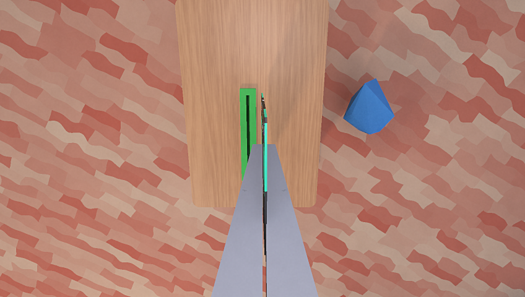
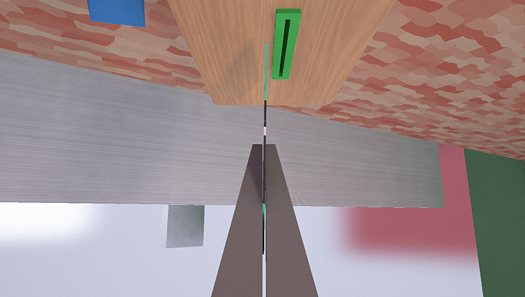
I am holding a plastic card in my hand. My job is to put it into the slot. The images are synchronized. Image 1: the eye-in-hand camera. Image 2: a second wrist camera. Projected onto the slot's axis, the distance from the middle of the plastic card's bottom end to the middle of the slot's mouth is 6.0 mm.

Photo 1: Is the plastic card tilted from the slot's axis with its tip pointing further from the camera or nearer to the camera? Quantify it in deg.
Further, 5 degrees
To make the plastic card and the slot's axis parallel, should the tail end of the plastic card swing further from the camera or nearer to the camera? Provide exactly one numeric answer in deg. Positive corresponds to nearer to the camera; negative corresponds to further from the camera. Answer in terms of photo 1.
-5
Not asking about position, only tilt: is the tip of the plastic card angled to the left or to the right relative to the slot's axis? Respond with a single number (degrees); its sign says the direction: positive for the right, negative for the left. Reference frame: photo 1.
-1
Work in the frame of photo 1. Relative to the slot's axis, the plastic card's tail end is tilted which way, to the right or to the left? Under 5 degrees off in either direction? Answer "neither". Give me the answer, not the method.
neither
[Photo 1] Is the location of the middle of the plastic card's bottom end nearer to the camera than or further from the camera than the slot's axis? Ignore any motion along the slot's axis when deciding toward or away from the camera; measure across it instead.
Nearer
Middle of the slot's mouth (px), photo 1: (248, 137)
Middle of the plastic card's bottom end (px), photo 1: (262, 136)
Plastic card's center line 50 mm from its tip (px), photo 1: (263, 160)
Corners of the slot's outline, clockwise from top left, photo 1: (246, 95), (249, 95), (250, 175), (247, 175)
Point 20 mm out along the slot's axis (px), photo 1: (247, 148)
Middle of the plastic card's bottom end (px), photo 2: (265, 66)
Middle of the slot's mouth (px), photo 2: (283, 52)
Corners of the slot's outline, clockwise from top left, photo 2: (285, 19), (290, 19), (282, 76), (278, 76)
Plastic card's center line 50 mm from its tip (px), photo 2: (264, 165)
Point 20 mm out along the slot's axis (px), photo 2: (284, 90)
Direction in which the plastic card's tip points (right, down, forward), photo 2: [0.02, -0.99, 0.12]
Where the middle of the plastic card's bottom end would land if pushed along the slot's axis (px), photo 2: (265, 55)
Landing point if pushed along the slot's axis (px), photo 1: (262, 133)
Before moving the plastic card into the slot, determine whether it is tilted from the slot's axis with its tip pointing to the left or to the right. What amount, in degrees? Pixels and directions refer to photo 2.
Right, 1 degree
